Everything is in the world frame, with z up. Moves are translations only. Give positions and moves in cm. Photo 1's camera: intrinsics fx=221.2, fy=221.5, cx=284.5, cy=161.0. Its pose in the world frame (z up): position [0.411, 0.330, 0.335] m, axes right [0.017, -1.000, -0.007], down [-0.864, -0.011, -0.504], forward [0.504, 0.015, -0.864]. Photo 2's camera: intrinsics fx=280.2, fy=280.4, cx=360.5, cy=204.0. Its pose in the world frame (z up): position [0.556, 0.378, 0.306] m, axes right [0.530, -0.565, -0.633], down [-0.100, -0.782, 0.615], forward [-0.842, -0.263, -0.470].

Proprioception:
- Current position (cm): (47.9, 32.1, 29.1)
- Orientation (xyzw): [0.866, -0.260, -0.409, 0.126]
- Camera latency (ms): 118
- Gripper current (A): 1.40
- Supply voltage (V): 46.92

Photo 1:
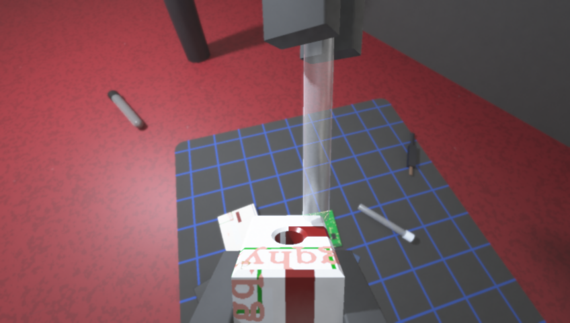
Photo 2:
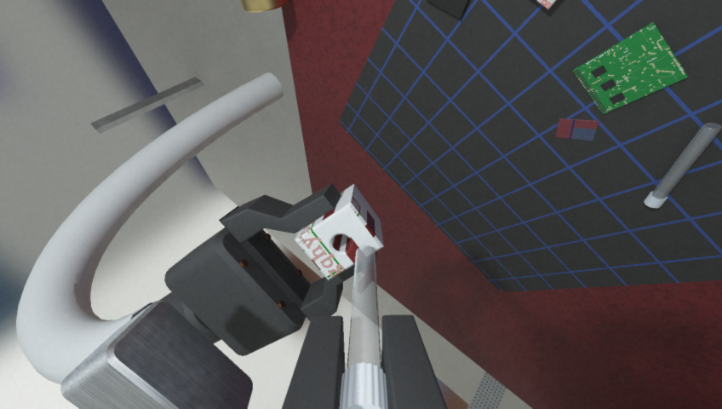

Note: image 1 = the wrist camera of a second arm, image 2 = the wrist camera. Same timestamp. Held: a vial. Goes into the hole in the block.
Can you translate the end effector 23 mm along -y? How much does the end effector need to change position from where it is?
(0.0, -2.3, 0.0)
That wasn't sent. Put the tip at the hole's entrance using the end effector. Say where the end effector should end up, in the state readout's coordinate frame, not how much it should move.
(47.2, 33.1, 29.6)
